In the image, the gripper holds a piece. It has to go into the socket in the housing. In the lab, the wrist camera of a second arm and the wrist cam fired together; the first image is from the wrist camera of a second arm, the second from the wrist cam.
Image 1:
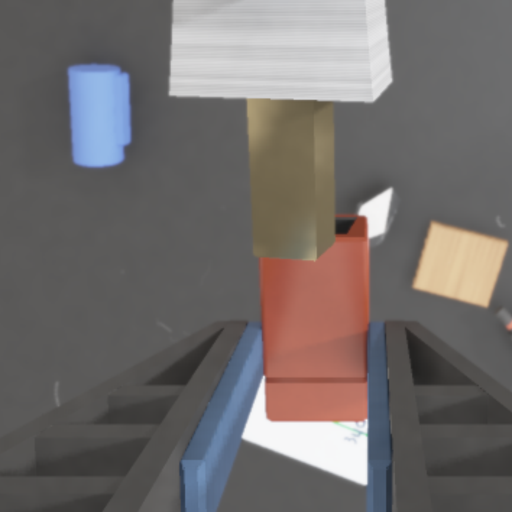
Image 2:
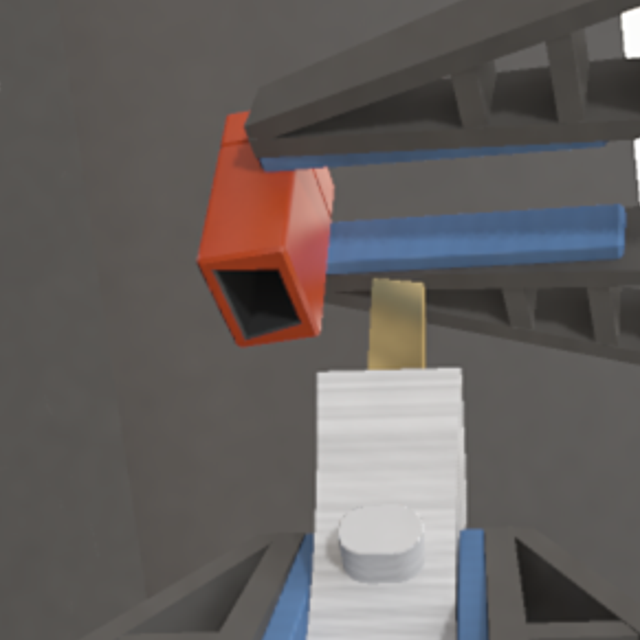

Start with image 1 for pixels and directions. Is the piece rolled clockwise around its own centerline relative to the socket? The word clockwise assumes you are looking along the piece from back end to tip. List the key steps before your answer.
Across its tip, its midline runs from [253, 248] to [329, 253]
Matched to the socket, that would run from [252, 250] to [330, 250]
So it's rolled about 10° clockwise
Answer: yes

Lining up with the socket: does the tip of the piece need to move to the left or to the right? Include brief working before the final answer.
Tip at [291, 250], socket at [315, 225]
Gap along the axis ≈ 2.2 mm
Pushed straight in, it lands at [291, 270]
Its miss has a component of 24.5 px to the left
Scale that way ≈ 9.17 px/mm
Offset = 24.5 / 9.17 = 2.7 mm
Answer: right

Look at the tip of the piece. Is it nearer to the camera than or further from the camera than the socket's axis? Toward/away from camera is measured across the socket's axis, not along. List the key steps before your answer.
Image 1: tip at [291, 250], socket at [315, 225]
Image 2: tip at [400, 306], socket at [259, 301]
Let g be the gap along the axis, d the offset away from image 1's camera, and s the offset to the right in image 1
s ≈ -2.7 mm
In image 1 it looks -2.5 mm out along the axis: 0.94 g + 0.33 d + 0.01 s = -2.5
In image 2 it looks 13.1 mm across the axis (right is positive): -0.87 d - 0.49 s = 13.1
Solving: g = 2.1 mm, d = -13.5 mm
Answer: nearer
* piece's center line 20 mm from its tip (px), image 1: [285, 50]
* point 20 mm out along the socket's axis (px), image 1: [311, 55]
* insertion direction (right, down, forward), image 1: [0.00, 0.97, 0.26]
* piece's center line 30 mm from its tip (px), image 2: [393, 580]
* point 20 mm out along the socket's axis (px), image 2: [235, 466]
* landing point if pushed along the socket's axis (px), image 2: [401, 290]
